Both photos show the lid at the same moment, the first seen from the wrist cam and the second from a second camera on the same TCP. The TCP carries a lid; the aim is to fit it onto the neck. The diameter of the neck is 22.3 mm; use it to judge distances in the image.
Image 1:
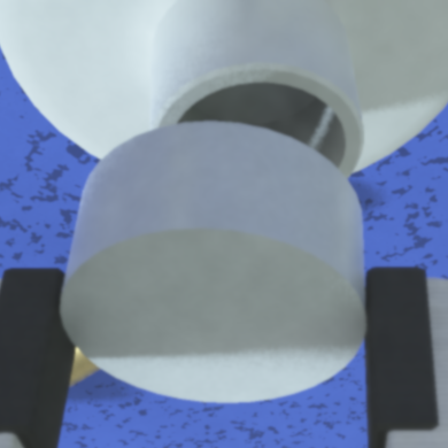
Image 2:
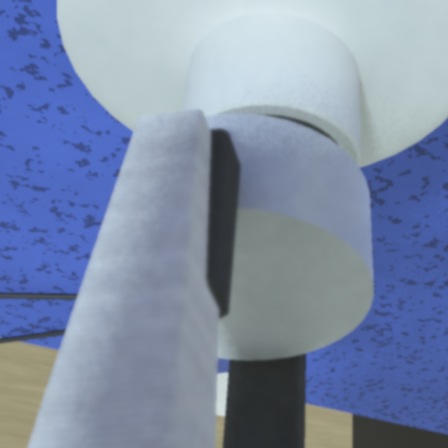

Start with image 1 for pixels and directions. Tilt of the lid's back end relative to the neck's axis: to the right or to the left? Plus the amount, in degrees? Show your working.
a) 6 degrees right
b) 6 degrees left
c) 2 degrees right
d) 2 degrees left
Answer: Leading end at (224, 223)
10 mm back along its center line: (217, 303)
If it were straight, that would be at (228, 304)
The difference has a component of 10.6 px to the left
At about 10.75 px/mm, that's 10.6 / 10.75 = 1.0 mm
Its back end leans asin(1.0 / 10) = 6° that way, so its leading end points to the right
=> b

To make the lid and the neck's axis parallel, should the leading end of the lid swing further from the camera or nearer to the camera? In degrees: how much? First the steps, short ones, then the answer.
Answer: Leading end at (224, 223)
10 mm back along its center line: (217, 303)
If it were straight, that would be at (228, 304)
The difference has a component of 1.1 px nearer to the camera
At about 6.17 px/mm, that's 1.1 / 6.17 = 0.2 mm
Its back end leans asin(0.2 / 10) = 1° that way, so its leading end points further from the camera
=> Nearer, 1 degree

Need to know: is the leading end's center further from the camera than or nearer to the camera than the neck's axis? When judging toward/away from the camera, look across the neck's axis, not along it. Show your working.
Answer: Image 1: leading end at (224, 223), neck at (259, 149)
Image 2: leading end at (248, 202), neck at (270, 164)
Let g be the gap along the axis, d the offset away from image 1's camera, and s the offset to the right in image 1
s ≈ -4.0 mm
In image 1 it looks 7.0 mm out along the axis: 0.71 g + 0.7 d + 0.02 s = 7.0
In image 2 it looks -2.3 mm across the axis (right is positive): -0.98 d + 0.22 s = -2.3
Solving: g = 8.5 mm, d = 1.4 mm
=> Further
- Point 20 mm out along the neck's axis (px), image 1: (272, 306)
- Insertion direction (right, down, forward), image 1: [-0.11, -0.82, 0.56]
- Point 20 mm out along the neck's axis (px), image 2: (264, 308)
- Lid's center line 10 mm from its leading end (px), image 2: (243, 273)
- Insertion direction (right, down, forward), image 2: [-0.01, -0.87, 0.50]
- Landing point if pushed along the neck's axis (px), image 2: (251, 144)
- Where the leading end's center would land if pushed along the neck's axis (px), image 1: (221, 161)
